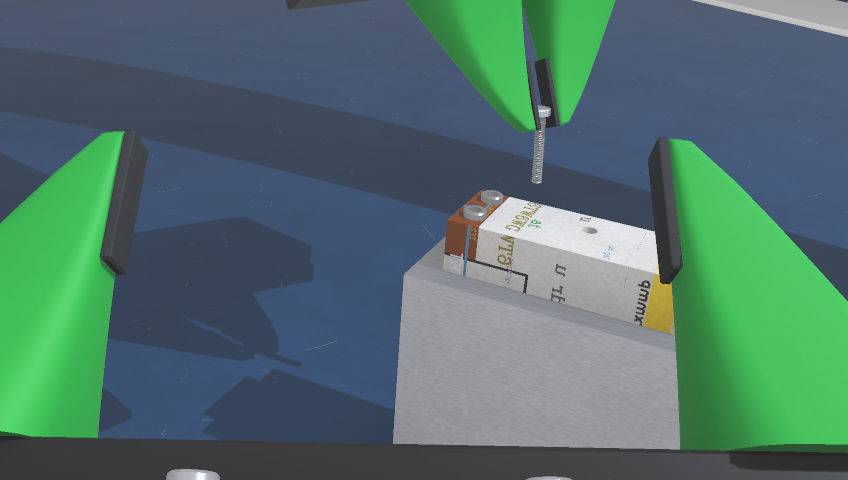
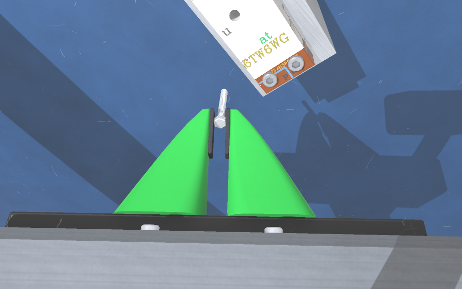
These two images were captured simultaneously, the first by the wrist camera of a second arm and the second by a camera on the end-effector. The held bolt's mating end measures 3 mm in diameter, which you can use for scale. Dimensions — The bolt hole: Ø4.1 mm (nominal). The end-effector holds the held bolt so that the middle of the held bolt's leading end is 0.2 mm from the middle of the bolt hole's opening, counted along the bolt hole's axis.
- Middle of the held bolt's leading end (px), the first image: (536, 181)
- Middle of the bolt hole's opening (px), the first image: (589, 230)
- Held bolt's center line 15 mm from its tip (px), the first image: (539, 132)
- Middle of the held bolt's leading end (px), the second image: (224, 91)
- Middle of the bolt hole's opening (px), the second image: (234, 15)
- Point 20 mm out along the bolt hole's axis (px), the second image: (228, 36)
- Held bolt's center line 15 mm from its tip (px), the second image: (221, 112)
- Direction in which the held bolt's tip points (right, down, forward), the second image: [0.06, -0.69, 0.72]
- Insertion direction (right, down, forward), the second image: [0.11, -0.66, 0.74]
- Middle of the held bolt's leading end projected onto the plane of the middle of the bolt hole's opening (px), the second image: (224, 91)
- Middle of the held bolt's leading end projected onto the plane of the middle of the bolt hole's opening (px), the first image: (536, 182)
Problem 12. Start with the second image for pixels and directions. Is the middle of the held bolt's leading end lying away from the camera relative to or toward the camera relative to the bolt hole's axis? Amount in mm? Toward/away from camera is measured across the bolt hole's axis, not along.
32.2 mm away
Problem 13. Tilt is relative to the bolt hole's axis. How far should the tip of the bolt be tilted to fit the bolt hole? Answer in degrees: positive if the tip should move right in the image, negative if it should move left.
+3°
